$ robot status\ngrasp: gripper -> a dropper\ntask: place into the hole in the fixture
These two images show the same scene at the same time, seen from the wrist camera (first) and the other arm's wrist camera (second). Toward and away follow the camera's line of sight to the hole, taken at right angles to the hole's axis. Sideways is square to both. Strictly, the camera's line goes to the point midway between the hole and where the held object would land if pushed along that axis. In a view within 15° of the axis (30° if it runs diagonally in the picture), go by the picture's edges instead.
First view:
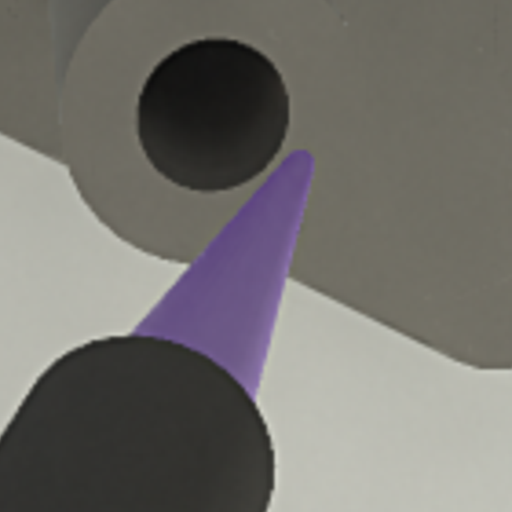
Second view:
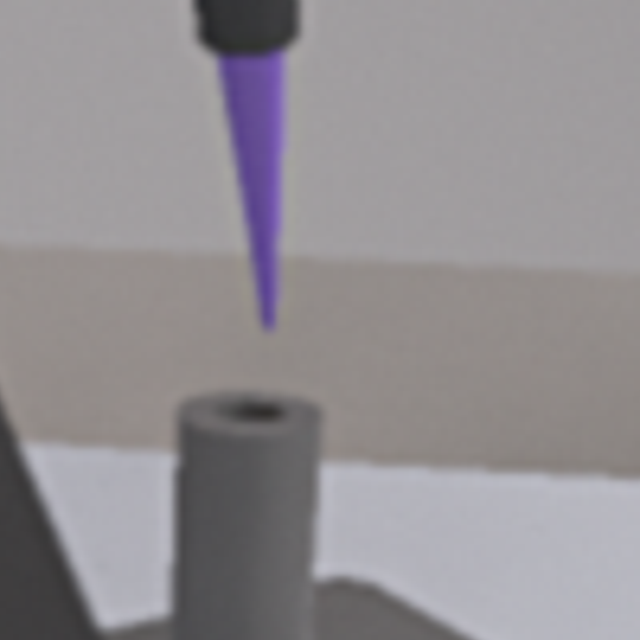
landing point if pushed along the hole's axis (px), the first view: (283, 114)
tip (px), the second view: (268, 327)
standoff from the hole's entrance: 12.7 mm
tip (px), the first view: (300, 163)
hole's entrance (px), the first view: (212, 116)
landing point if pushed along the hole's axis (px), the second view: (265, 403)
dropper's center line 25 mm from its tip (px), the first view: (228, 299)
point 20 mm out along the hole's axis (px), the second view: (254, 288)
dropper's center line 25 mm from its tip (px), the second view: (260, 184)

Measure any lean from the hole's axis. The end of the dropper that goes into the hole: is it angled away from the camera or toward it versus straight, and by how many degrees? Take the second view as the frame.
Away from the camera, 16°

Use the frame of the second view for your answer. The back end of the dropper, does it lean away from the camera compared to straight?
No

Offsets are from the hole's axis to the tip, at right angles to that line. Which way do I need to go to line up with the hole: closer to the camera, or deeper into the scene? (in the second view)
Closer to the camera.
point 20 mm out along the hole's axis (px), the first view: (234, 197)
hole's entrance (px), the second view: (250, 412)
